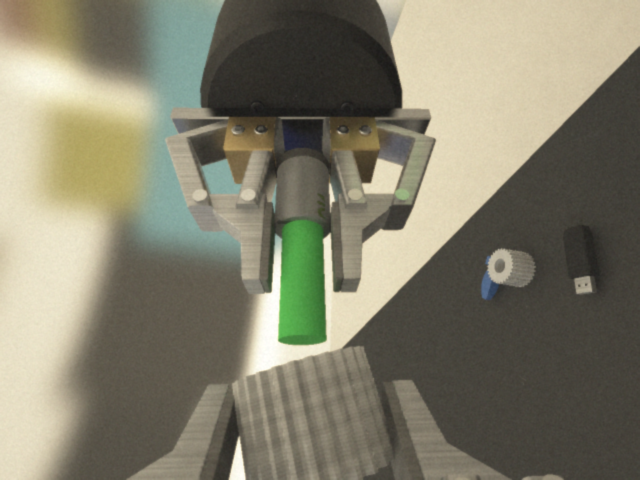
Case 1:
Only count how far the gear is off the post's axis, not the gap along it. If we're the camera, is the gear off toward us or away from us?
toward us

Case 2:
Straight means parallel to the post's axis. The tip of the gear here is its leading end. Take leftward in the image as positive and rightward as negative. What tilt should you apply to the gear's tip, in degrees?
-14.1°

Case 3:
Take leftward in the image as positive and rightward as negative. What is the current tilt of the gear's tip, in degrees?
14.1°

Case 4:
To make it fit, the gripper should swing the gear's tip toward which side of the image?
Right

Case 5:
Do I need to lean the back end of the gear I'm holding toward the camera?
Yes.

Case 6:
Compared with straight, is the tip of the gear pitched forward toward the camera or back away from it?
The tip is pitched forward toward the camera.

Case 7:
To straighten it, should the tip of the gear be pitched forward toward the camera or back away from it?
The tip should be pitched back away from the camera.
